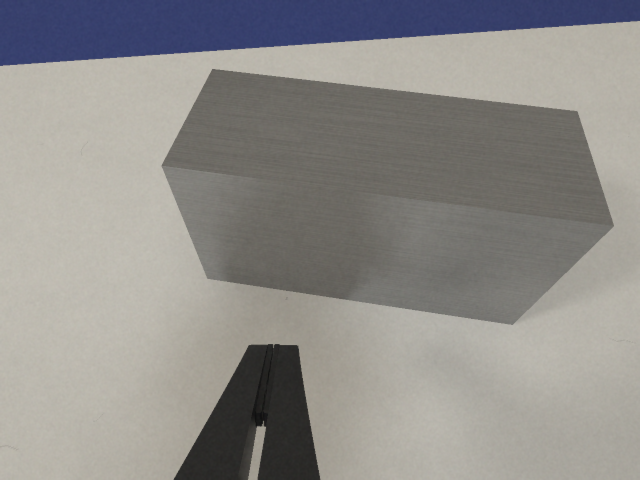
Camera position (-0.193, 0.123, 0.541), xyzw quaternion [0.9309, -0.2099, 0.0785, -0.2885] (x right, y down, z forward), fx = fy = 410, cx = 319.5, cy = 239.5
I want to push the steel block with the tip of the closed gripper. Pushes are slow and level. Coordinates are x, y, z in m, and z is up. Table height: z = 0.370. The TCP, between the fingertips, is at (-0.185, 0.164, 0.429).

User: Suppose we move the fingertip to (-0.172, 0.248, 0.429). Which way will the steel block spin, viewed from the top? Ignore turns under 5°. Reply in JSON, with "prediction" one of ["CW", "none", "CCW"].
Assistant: {"prediction": "CW"}
